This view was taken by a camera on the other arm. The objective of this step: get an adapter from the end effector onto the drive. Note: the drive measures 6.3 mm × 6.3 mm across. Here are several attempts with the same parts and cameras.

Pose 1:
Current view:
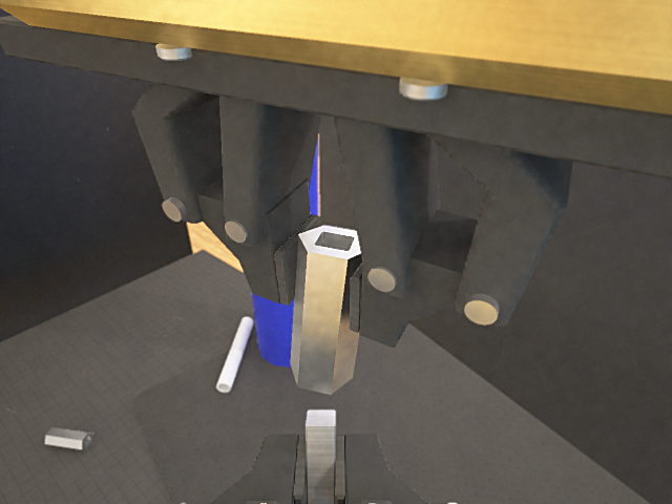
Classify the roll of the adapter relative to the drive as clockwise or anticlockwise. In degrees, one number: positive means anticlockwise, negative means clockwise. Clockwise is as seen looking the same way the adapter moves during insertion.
-11
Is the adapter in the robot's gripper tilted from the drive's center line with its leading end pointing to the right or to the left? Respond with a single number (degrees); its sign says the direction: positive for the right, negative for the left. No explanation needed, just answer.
-5
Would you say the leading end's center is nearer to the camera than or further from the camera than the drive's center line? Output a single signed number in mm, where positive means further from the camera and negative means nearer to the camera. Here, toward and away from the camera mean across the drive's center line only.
5.6
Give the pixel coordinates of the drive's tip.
[321, 417]

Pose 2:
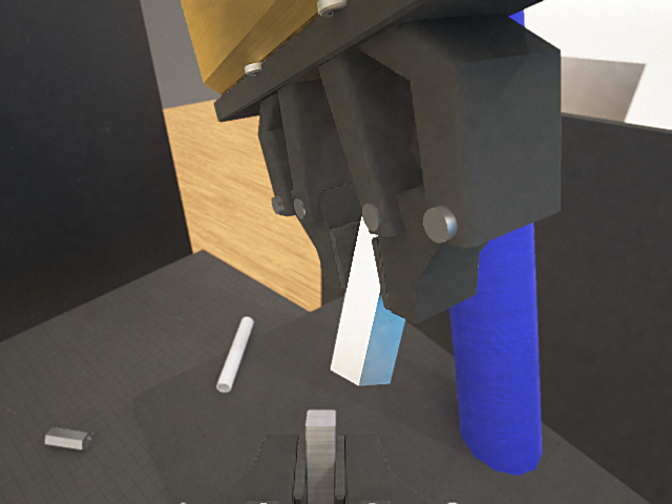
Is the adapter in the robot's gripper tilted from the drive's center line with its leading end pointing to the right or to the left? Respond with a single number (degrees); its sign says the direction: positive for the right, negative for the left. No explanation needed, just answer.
-11
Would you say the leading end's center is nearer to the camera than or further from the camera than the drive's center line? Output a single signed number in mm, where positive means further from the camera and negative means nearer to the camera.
1.9
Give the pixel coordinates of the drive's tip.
[321, 417]

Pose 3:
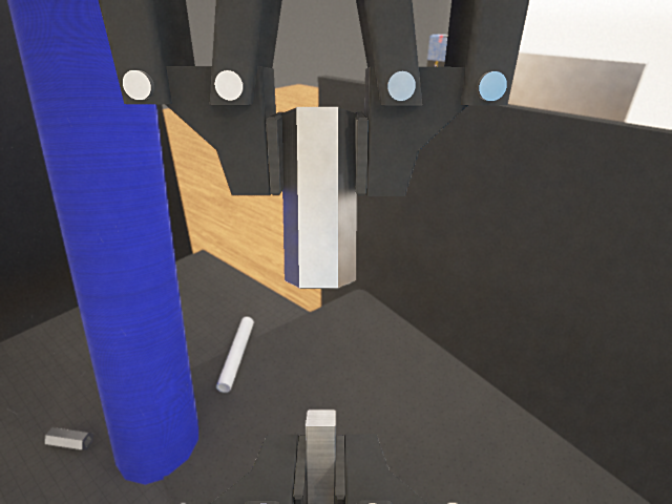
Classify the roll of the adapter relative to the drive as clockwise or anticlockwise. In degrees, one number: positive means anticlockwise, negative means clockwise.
0
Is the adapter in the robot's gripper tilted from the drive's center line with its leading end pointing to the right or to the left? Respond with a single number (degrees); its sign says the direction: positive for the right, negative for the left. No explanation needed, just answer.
0
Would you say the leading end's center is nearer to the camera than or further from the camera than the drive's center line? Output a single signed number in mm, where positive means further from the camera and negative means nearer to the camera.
0.0
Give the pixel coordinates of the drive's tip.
[321, 417]

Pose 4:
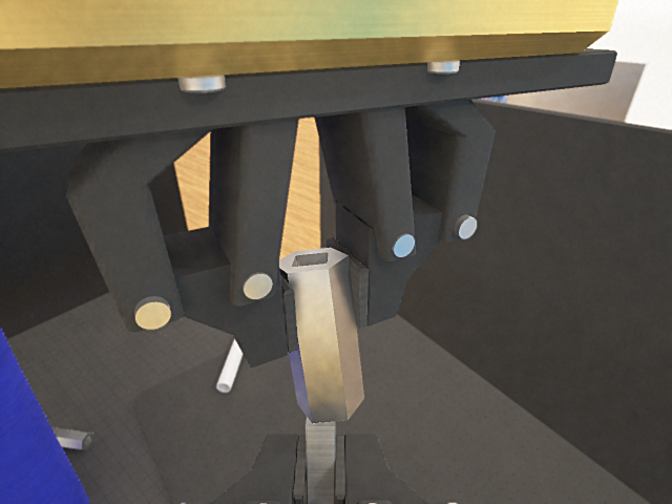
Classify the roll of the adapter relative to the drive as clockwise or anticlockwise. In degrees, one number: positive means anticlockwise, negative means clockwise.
-1
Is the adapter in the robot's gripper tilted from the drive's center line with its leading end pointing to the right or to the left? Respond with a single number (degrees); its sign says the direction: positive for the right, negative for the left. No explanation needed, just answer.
7
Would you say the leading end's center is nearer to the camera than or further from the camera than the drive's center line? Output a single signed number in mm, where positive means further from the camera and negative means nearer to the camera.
0.5
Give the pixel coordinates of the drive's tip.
[321, 417]

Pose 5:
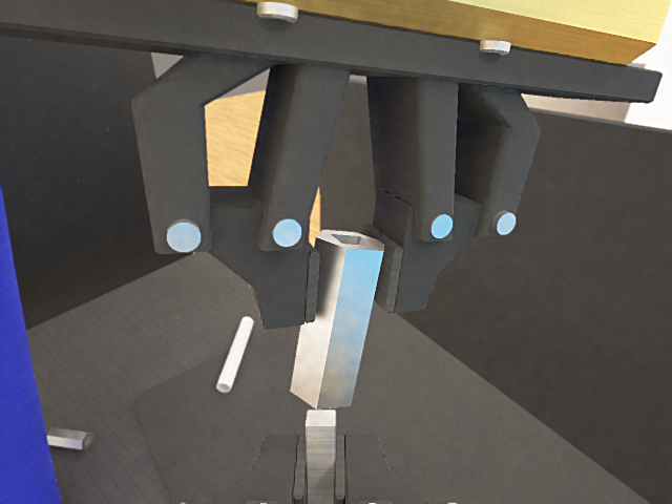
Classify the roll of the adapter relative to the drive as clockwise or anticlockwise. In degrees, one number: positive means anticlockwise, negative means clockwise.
22
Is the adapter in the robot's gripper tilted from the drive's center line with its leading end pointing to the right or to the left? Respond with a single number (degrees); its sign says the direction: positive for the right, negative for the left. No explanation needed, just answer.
-10
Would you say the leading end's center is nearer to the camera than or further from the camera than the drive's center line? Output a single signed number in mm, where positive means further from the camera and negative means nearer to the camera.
-1.1
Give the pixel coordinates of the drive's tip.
[321, 417]

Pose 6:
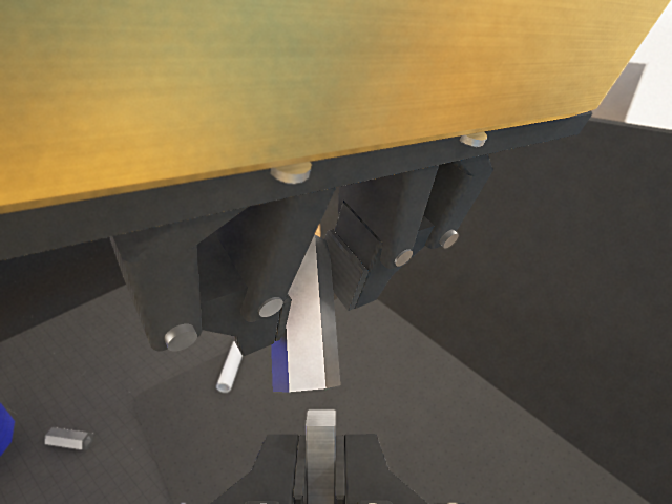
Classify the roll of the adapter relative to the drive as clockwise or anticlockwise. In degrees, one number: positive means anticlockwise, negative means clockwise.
6
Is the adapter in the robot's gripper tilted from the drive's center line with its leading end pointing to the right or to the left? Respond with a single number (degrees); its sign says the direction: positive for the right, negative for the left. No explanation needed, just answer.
3
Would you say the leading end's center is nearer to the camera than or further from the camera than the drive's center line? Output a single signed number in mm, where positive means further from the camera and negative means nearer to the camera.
0.7
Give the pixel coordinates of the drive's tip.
[321, 417]

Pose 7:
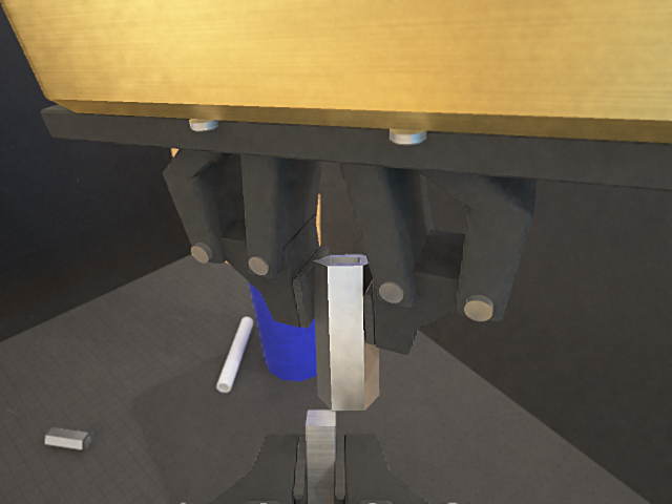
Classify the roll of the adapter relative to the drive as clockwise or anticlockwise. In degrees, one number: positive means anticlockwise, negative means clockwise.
-2
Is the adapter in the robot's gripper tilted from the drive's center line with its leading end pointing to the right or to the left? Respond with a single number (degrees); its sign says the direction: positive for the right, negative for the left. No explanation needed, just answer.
2
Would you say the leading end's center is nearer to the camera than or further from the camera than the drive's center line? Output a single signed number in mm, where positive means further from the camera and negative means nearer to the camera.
8.4
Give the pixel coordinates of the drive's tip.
[321, 417]
